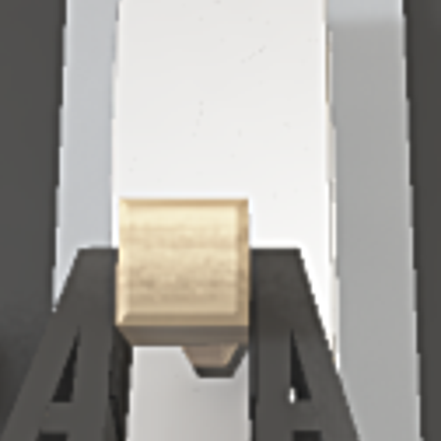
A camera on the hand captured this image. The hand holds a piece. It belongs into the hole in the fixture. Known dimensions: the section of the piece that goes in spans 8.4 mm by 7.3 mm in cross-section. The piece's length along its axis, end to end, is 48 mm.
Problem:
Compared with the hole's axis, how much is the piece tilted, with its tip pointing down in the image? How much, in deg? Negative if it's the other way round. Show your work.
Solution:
Tip at (208, 336)
30 mm back along its center line: (194, 293)
If it were straight, that would be at (171, 271)
The difference has a component of 22.0 px down in the image
At about 9.41 px/mm, that's 22.0 / 9.41 = 2.3 mm
Its upper end leans asin(2.3 / 30) = 4° that way, so its tip points up in the image
=> -4

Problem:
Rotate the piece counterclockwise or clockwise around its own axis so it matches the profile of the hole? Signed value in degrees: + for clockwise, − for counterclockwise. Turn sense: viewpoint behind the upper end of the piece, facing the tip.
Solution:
0

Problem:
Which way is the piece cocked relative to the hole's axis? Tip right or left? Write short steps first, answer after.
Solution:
Tip at (208, 336)
30 mm back along its center line: (194, 293)
If it were straight, that would be at (171, 271)
The difference has a component of 22.8 px right
At about 9.64 px/mm, that's 22.8 / 9.64 = 2.4 mm
Its upper end leans asin(2.4 / 30) = 5° that way, so its tip points left
=> left
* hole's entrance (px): (215, 348)
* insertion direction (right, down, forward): [0.08, 0.32, 0.94]
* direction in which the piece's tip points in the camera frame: [0.00, 0.25, 0.97]
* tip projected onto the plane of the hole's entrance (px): (216, 349)
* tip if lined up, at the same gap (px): (208, 335)
